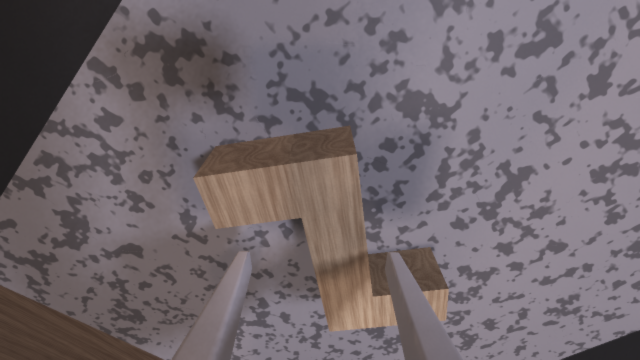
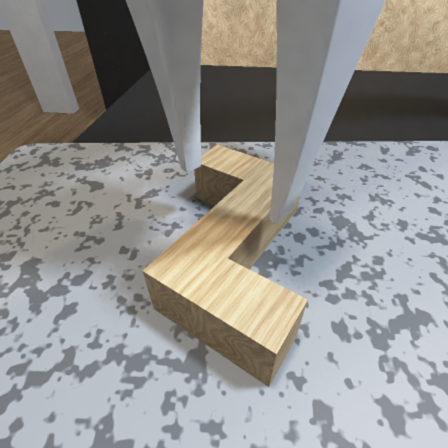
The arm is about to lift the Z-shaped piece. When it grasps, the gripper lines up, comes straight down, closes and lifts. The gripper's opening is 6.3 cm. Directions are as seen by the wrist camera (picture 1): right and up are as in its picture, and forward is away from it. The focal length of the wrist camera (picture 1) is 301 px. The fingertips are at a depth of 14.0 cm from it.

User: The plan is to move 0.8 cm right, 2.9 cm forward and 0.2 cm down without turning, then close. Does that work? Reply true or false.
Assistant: true

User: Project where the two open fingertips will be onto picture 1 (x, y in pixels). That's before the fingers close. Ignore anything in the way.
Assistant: (277, 249) and (389, 250)

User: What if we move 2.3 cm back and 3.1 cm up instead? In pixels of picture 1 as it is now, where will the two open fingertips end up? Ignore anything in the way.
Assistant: (237, 196) and (399, 197)

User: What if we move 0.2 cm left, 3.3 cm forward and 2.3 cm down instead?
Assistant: (261, 284) and (370, 285)

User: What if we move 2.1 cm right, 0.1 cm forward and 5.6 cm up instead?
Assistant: (295, 139) and (429, 140)

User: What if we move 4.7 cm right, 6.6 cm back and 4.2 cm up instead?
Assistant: (379, 159) and (633, 161)

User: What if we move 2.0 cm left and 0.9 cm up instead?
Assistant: (207, 239) and (342, 240)

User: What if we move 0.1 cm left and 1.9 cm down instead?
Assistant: (248, 299) and (384, 300)

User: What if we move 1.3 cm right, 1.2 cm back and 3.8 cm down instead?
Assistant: (273, 355) and (421, 356)
